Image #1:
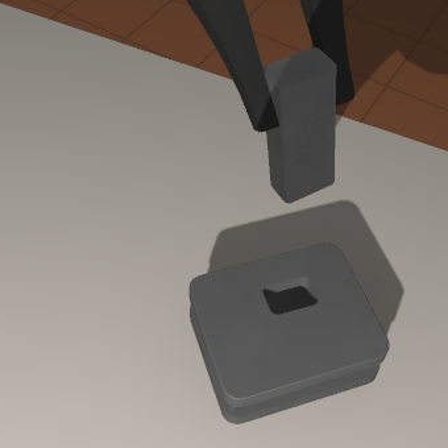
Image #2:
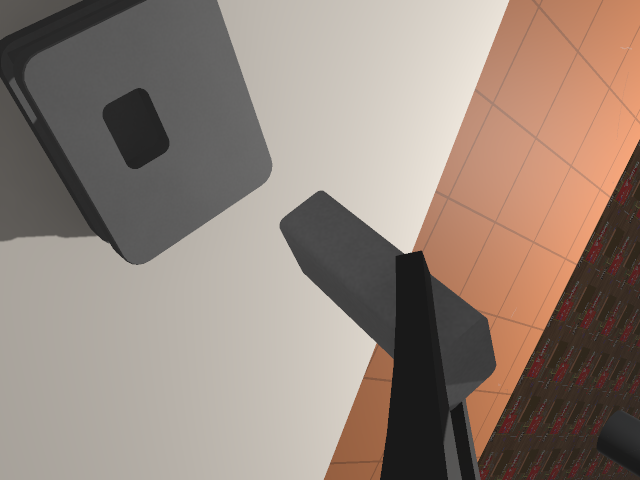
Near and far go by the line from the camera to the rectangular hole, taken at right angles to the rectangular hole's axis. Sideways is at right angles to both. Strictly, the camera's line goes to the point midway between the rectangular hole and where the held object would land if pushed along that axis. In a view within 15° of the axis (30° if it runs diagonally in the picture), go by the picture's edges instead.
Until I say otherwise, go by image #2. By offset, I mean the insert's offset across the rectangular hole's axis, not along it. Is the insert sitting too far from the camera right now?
Yes
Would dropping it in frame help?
No
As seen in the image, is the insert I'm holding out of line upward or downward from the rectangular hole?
downward
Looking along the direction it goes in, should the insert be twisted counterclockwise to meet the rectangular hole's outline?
No.
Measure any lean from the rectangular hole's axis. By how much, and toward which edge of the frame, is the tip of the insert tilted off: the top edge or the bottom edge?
8.5° toward the top edge
